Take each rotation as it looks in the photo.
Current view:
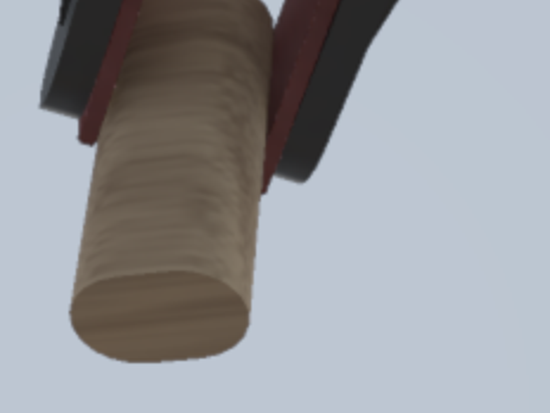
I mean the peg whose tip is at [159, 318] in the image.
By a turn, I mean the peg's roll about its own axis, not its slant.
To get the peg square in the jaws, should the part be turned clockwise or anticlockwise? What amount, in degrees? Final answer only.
Clockwise, 31°
